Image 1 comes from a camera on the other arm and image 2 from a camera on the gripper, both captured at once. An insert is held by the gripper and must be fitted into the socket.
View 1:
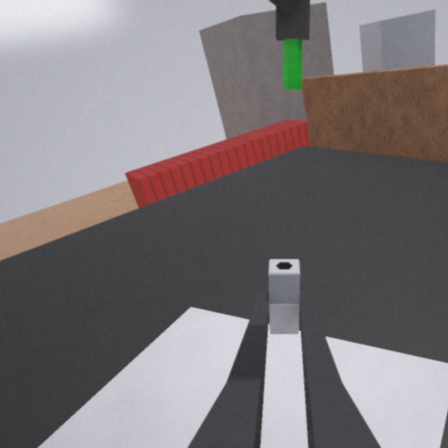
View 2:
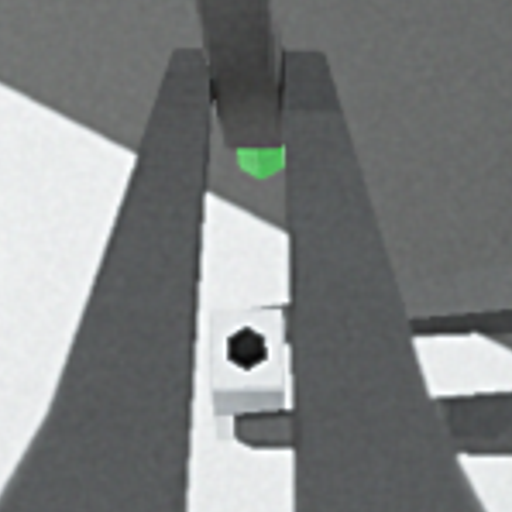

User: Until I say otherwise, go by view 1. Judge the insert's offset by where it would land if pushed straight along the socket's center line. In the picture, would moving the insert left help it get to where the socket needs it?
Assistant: Yes
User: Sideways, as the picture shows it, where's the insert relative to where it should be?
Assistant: Too far right
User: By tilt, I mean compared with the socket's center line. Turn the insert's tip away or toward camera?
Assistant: away
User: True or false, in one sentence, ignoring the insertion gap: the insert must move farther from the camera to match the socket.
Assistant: True, it must move farther from the camera.
